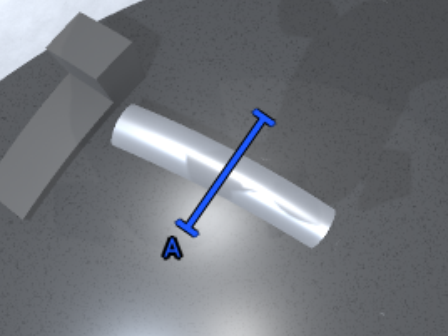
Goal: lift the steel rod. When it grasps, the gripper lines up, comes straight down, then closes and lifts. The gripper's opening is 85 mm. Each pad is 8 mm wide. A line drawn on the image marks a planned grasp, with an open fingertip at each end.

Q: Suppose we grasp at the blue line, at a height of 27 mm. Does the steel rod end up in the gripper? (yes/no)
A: no
